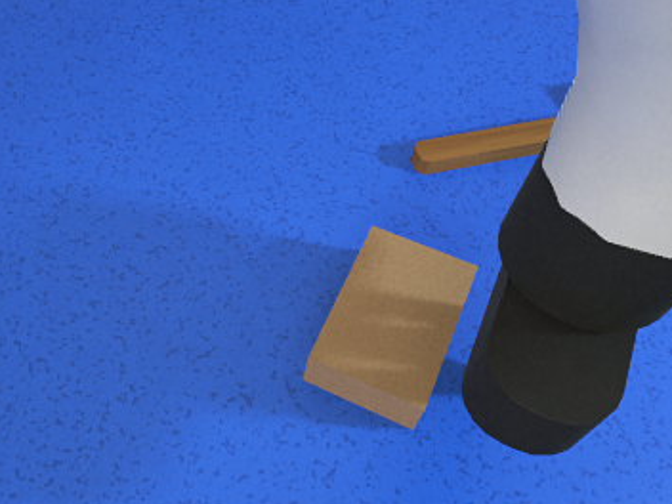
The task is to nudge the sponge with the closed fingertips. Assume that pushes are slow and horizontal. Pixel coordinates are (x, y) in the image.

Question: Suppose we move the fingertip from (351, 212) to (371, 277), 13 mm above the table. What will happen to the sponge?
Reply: It slides, and turns clockwise by about 10° (seen from above).
